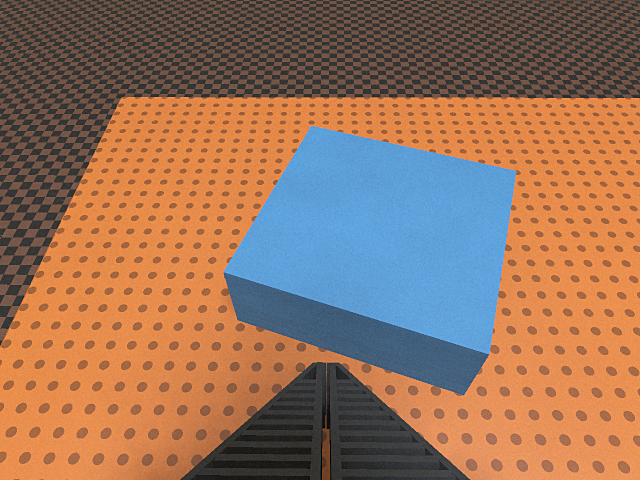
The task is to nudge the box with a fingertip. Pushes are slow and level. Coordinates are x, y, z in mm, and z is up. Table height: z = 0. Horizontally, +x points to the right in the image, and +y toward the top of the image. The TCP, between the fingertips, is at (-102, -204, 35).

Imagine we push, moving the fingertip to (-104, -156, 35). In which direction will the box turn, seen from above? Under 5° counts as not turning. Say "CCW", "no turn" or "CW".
CW

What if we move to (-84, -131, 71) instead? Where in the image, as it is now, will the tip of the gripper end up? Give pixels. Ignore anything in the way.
(369, 158)

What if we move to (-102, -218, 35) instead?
(326, 413)

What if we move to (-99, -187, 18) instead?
(334, 350)

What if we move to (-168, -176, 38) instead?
(156, 302)
